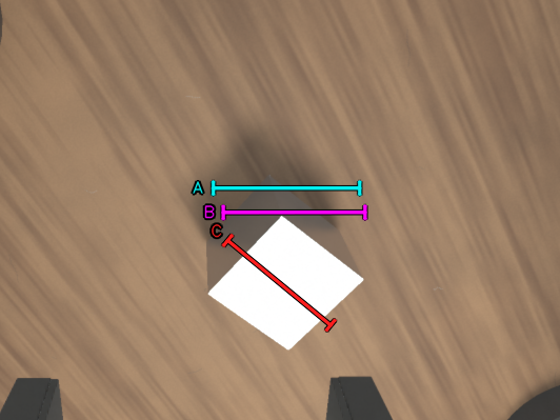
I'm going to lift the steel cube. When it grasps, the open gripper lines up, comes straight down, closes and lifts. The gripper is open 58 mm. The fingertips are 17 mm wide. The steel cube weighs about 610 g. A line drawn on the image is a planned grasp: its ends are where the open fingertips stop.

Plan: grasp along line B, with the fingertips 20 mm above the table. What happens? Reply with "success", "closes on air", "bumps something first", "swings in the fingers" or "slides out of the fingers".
slides out of the fingers
